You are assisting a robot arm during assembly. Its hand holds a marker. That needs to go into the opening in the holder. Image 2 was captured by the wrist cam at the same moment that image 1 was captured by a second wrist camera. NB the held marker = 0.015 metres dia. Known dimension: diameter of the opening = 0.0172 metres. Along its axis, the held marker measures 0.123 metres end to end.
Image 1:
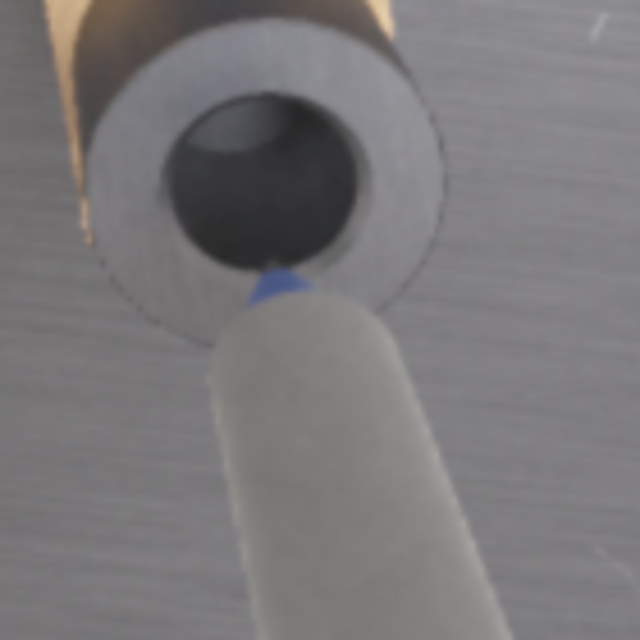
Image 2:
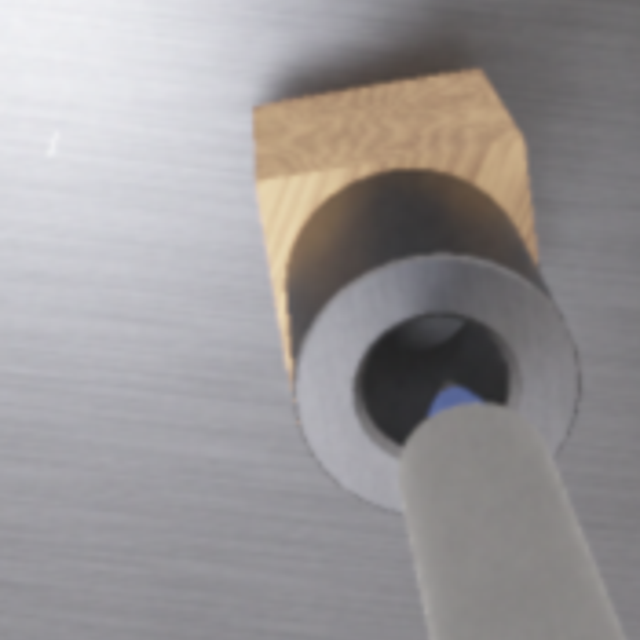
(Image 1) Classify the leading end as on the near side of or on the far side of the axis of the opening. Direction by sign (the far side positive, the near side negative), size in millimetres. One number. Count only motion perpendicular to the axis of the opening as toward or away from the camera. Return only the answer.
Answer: 3.7
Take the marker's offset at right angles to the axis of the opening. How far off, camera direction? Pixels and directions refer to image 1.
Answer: 3.7 mm too far from the camera.
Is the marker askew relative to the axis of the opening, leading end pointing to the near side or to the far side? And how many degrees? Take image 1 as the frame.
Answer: 0°
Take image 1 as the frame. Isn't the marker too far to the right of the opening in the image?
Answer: No
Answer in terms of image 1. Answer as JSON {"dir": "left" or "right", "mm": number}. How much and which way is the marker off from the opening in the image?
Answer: {"dir": "left", "mm": 1.4}
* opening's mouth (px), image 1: (265, 192)
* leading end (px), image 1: (272, 269)
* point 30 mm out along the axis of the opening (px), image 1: (318, 359)
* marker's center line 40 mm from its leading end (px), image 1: (352, 540)
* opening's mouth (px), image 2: (437, 390)
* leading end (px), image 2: (448, 387)
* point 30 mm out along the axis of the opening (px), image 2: (477, 532)
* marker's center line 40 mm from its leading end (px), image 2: (513, 601)
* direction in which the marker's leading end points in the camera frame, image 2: [0.00, -0.27, 0.96]
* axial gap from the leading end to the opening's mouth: 7.2 mm
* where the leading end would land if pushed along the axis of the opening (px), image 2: (440, 358)
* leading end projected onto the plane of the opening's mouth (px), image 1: (261, 232)
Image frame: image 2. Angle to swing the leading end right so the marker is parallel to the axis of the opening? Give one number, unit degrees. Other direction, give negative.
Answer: 0
